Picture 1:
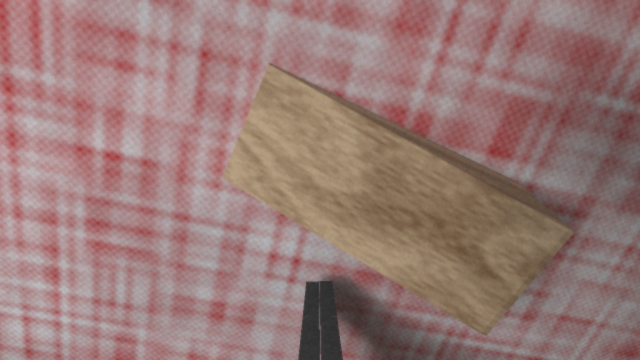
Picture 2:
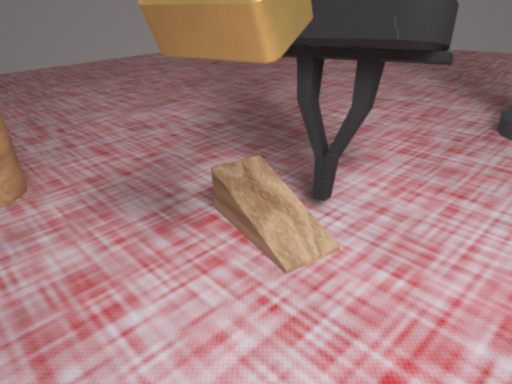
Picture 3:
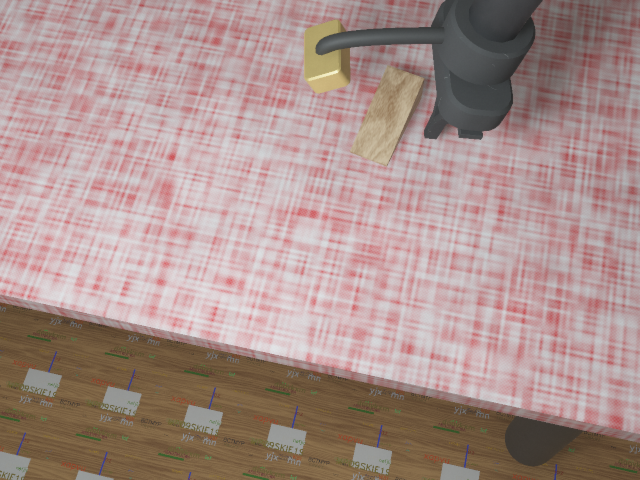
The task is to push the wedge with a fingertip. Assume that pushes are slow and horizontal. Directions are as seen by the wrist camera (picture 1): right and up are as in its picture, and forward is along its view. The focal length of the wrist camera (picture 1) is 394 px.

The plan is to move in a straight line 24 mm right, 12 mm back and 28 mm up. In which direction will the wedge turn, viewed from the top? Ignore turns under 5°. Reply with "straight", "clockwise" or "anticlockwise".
straight

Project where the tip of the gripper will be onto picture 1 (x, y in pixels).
(390, 219)
